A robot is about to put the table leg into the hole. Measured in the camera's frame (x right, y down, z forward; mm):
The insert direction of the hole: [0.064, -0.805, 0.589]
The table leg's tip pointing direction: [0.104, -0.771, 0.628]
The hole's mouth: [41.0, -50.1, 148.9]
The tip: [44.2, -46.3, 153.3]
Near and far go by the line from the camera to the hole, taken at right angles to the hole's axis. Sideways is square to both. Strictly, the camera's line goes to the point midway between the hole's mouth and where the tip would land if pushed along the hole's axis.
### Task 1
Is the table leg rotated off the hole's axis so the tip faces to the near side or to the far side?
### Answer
far side

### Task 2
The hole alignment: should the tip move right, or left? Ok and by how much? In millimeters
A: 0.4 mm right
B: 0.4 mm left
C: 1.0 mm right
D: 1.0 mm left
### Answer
D

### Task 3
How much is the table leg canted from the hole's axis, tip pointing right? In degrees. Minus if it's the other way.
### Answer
1

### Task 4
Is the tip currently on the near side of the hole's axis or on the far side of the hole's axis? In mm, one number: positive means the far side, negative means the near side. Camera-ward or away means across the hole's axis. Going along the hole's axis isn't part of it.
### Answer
6.5
